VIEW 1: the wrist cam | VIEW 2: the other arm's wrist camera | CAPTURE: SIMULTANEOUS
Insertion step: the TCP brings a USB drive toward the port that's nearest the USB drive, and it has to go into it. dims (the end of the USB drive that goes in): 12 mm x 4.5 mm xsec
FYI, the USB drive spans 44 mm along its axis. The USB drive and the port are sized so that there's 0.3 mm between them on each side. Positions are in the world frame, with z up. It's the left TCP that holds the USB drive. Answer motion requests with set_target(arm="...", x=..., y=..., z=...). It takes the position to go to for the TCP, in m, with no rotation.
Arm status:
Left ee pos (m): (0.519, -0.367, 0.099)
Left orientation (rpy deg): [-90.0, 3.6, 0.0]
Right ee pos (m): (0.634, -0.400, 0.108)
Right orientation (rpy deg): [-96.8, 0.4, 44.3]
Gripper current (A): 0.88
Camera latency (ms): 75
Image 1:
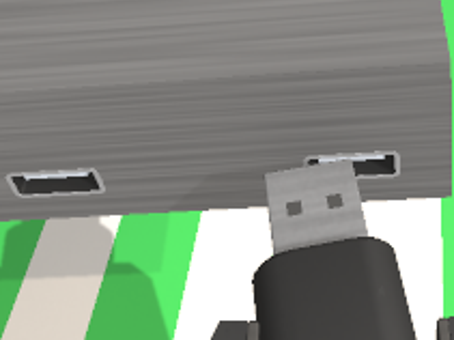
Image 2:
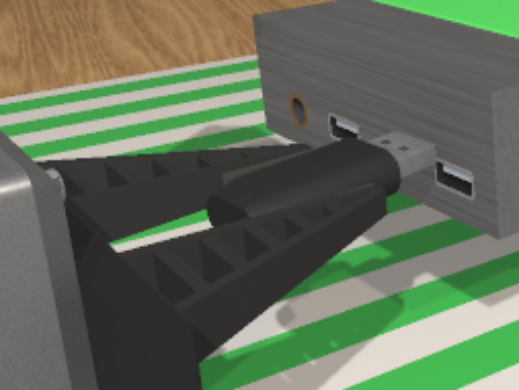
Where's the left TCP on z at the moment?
0.099
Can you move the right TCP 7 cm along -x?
set_target(arm="right", x=0.564, y=-0.400, z=0.108)
